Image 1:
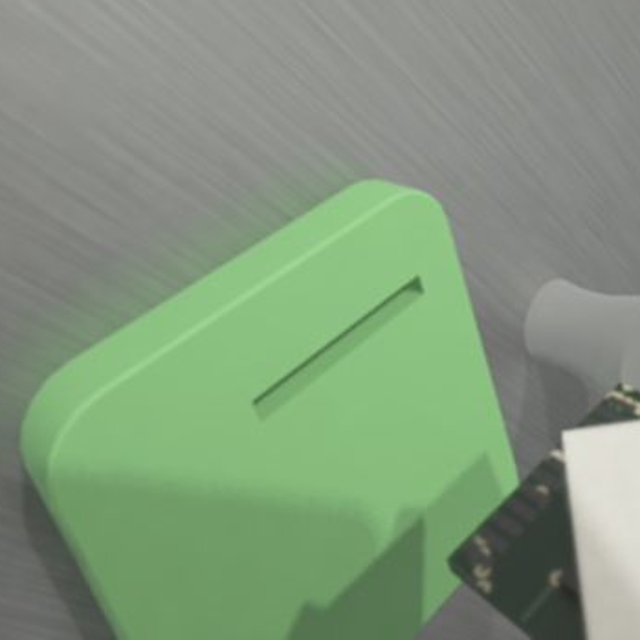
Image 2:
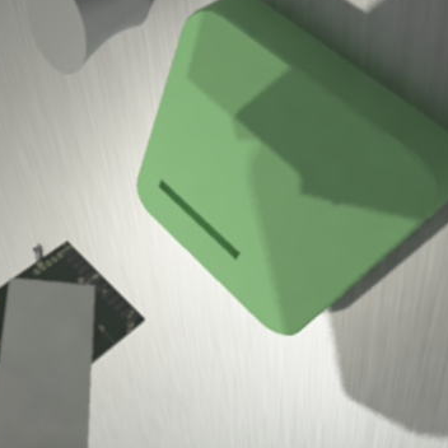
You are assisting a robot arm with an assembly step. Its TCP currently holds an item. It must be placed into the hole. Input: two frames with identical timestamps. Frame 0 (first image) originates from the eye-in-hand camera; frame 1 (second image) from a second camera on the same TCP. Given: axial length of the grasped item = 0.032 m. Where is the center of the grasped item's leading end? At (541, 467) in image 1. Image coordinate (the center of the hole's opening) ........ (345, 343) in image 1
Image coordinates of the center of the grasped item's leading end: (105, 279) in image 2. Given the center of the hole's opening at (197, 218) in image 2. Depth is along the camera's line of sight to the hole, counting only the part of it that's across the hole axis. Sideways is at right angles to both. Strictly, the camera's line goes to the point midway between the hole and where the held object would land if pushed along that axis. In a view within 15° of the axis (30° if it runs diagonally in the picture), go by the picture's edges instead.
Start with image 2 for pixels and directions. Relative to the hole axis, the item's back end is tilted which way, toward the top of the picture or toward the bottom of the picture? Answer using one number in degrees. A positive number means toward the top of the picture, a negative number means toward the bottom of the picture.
-2

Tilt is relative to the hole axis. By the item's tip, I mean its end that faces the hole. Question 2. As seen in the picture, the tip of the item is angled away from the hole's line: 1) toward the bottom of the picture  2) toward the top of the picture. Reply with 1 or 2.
2
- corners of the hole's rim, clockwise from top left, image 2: (161, 178), (240, 253), (235, 260), (158, 186)
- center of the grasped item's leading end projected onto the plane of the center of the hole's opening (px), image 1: (348, 361)
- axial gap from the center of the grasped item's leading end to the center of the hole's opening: 32.1 mm

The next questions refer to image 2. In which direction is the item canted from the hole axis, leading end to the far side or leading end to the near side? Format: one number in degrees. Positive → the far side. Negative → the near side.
0
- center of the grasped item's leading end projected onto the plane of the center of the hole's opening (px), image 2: (201, 213)
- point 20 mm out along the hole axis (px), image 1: (453, 399)
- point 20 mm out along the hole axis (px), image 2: (139, 257)

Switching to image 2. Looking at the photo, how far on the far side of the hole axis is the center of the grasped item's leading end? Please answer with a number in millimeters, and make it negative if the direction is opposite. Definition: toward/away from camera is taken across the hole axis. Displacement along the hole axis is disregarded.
-2.5

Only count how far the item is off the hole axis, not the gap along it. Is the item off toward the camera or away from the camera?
toward the camera
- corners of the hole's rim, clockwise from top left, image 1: (251, 401), (418, 274), (424, 293), (260, 423)
